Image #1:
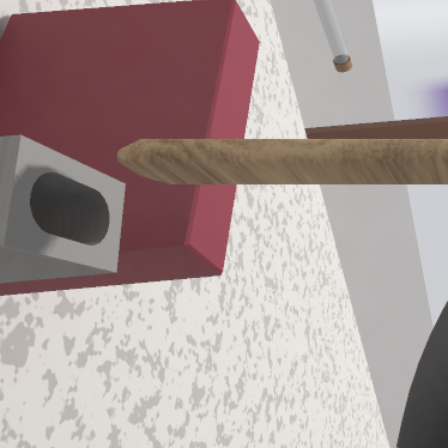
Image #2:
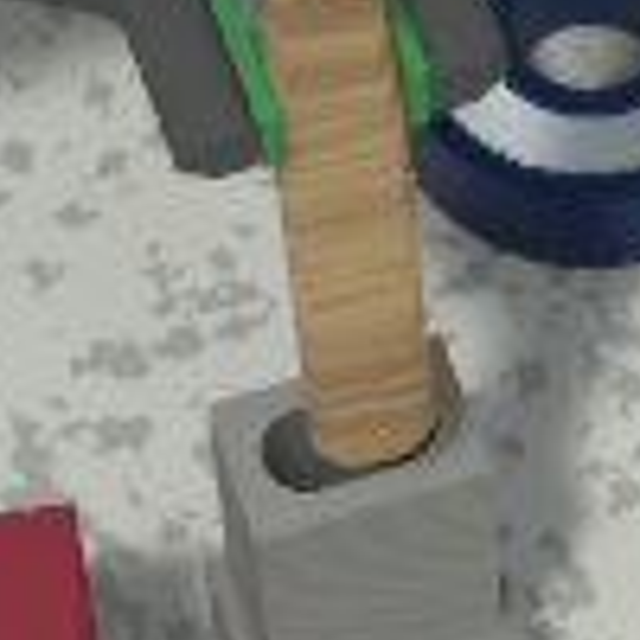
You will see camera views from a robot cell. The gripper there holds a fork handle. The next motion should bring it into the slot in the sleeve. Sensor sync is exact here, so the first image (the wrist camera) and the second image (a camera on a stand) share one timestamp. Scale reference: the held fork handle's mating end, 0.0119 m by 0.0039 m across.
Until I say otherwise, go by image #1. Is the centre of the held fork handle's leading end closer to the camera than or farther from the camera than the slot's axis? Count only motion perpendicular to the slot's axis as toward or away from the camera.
farther
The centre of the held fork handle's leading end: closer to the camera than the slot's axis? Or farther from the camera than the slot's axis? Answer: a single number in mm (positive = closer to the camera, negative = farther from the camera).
-1.4
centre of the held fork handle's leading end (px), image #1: (131, 162)
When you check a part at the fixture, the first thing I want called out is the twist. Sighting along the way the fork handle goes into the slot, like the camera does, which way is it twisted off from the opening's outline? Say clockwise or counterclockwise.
clockwise
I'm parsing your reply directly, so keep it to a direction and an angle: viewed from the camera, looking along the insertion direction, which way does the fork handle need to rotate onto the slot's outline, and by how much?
counterclockwise 4°
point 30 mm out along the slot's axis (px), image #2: (334, 288)
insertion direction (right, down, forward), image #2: [-0.02, 0.45, 0.89]
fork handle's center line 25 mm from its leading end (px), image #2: (358, 305)
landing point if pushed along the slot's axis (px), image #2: (379, 492)
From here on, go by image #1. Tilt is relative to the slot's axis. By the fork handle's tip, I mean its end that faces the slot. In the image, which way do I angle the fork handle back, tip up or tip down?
Tip down
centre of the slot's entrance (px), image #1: (73, 210)
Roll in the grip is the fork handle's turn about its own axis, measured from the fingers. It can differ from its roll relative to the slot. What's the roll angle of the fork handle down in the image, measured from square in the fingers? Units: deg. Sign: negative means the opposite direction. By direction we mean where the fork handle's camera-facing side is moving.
-4
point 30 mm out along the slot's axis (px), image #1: (271, 192)
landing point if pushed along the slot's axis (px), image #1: (74, 167)
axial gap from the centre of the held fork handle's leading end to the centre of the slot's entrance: 8.7 mm
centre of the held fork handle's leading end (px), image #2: (375, 451)
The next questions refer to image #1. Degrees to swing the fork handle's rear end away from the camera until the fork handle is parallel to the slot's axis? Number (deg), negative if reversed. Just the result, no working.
2
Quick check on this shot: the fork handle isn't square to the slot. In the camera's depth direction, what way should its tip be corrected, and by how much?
Toward the camera, 2°
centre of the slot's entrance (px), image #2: (348, 436)
